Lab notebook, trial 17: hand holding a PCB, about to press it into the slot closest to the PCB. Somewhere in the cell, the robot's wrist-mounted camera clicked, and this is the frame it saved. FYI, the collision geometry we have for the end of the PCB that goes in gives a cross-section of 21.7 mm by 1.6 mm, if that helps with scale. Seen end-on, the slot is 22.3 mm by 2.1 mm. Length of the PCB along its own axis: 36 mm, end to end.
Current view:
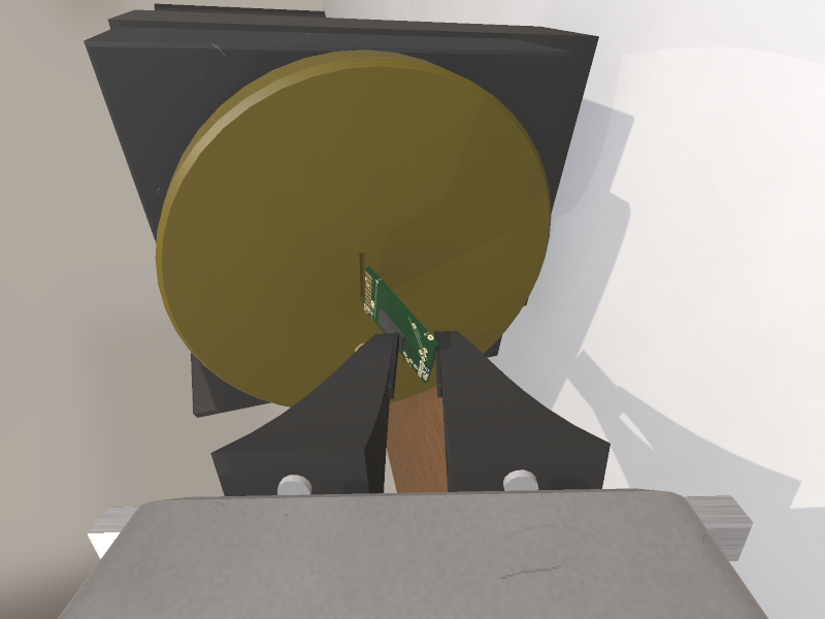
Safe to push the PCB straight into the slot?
Not yet. Tilt the PCB's back end 15.3° left and 19.7° to the near side, pivoting on its tip. Turn it 4.0° clockwise, as seen from its back end. Then push it straight in.
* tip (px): [366, 288]
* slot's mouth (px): [363, 280]
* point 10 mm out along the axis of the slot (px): [369, 296]
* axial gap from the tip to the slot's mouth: 5.3 mm
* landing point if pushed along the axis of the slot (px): [363, 280]
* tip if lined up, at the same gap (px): [366, 288]
